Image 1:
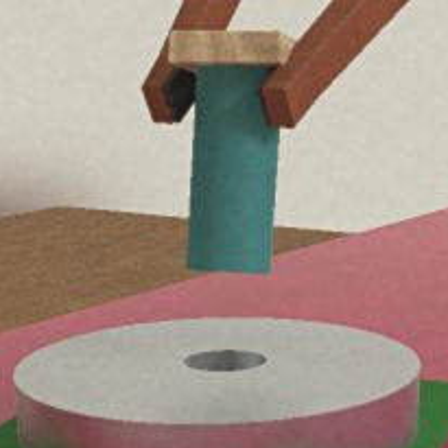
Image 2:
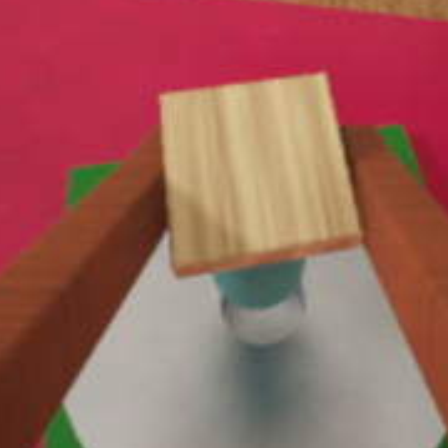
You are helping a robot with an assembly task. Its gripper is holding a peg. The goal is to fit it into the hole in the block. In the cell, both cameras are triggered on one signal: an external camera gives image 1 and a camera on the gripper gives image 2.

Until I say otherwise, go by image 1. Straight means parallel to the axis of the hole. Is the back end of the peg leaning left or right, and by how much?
Right, 5°
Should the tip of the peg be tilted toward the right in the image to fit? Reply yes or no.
yes
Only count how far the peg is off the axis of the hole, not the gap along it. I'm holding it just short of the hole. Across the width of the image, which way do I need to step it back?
To the left.
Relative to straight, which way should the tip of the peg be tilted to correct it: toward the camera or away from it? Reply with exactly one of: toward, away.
away
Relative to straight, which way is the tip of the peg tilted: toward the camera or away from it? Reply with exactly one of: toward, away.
toward
